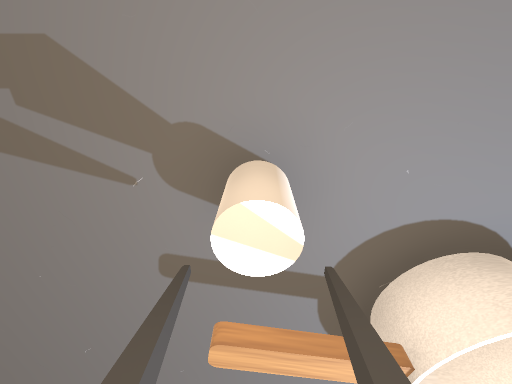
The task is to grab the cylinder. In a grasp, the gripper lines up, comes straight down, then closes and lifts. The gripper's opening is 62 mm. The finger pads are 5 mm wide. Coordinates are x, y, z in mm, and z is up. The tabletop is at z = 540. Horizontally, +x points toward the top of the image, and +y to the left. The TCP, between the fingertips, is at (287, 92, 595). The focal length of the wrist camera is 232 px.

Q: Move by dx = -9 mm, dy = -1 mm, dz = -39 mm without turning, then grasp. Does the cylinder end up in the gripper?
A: No.
